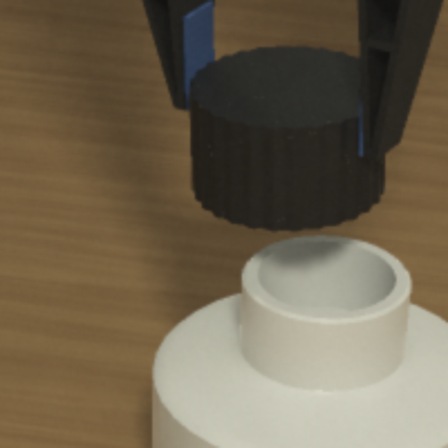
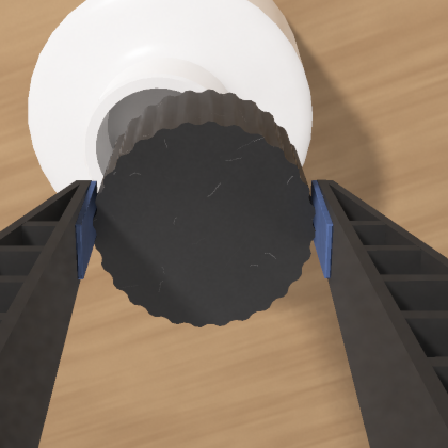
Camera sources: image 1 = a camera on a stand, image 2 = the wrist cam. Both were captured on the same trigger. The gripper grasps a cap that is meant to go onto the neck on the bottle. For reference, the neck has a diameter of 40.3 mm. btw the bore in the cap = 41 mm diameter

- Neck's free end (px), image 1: [326, 276]
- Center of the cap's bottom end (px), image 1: [288, 185]
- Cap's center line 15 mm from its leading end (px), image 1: [288, 127]
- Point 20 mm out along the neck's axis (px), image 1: [331, 201]
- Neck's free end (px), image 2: [159, 150]
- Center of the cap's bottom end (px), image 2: [204, 183]
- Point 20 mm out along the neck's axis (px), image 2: [151, 178]
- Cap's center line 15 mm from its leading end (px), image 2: [204, 208]
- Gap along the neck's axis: 19.7 mm
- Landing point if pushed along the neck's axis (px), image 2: [208, 155]
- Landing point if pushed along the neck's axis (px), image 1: [284, 258]
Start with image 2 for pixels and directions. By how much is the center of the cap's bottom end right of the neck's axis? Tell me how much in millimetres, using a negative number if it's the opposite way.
+12.4
